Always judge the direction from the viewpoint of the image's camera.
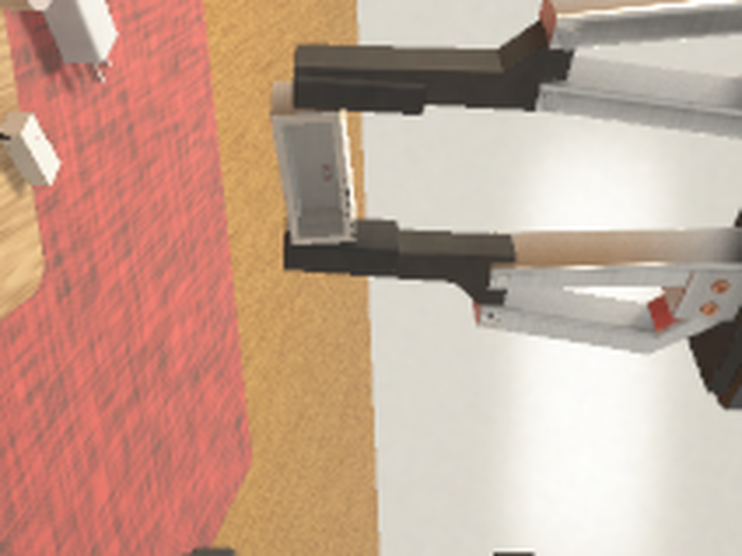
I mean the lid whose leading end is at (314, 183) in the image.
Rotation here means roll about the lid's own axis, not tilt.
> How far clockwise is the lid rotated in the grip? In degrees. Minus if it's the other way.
-10
